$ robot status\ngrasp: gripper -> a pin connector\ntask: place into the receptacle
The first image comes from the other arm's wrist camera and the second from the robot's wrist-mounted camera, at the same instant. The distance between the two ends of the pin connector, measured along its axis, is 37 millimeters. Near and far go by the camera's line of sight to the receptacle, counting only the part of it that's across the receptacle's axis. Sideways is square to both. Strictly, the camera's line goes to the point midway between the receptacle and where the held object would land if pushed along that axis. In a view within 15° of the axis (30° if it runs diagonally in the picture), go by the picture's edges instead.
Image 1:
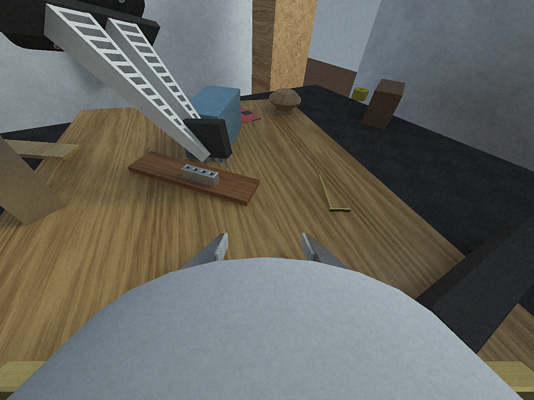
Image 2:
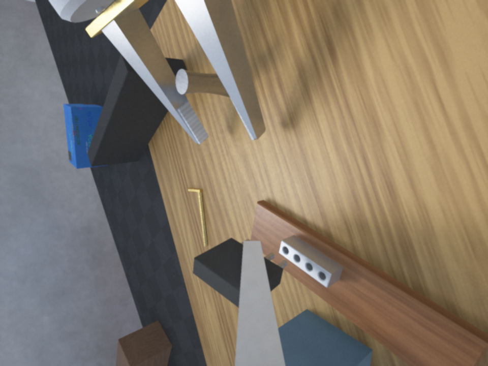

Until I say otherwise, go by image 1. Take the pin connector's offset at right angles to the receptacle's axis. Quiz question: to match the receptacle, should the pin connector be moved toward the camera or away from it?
Away from it
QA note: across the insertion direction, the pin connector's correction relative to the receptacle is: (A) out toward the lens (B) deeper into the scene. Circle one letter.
B
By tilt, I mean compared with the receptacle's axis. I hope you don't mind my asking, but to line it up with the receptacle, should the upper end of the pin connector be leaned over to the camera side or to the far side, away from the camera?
Camera side
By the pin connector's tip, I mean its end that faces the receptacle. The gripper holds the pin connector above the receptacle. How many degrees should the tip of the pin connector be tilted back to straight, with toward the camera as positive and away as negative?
-6°
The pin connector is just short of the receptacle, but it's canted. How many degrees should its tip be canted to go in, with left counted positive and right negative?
+7°
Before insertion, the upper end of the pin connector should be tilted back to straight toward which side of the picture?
Right
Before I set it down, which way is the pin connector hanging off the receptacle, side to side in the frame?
Right
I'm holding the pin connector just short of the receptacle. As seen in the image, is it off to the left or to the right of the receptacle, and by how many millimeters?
To the right, 13.3 mm
